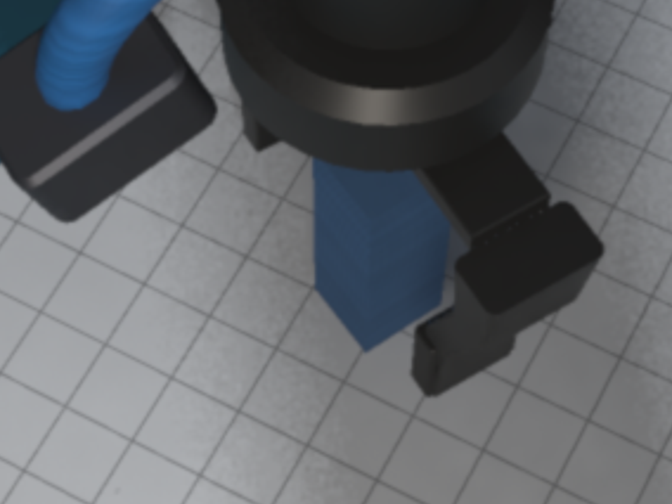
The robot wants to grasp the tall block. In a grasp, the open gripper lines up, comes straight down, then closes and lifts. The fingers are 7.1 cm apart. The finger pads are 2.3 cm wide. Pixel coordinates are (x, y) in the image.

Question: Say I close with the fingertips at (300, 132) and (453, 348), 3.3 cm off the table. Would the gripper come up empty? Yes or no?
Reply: No
